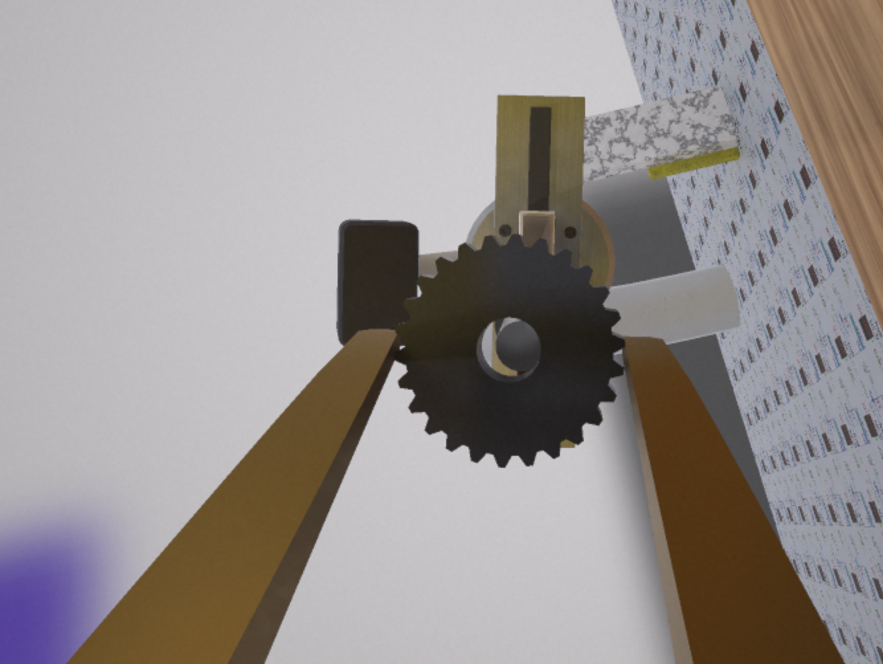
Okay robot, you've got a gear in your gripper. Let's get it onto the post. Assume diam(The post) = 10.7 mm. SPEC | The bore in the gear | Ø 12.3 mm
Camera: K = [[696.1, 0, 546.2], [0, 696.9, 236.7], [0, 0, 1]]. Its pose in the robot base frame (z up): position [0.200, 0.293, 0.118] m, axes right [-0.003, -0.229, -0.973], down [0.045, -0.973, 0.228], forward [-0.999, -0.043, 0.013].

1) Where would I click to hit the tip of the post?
(521, 346)
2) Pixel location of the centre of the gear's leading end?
(512, 345)
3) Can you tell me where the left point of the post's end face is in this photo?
(495, 346)
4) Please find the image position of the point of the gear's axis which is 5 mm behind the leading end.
(510, 348)
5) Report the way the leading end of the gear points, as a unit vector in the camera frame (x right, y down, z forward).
[0.03, 0.04, 1.00]
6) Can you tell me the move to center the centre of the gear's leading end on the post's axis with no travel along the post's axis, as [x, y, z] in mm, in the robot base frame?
[0.0, -1.7, -1.2]
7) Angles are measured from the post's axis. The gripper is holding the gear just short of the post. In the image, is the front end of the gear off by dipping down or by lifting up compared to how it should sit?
down
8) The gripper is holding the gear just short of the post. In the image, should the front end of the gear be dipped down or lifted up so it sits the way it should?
up
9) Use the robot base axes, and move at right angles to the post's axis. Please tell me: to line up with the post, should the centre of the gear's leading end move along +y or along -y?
-y
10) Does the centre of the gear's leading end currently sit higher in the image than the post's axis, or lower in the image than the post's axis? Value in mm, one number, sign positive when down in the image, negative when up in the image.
-1.4
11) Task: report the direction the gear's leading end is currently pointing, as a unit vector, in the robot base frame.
[-1.00, -0.09, -0.01]
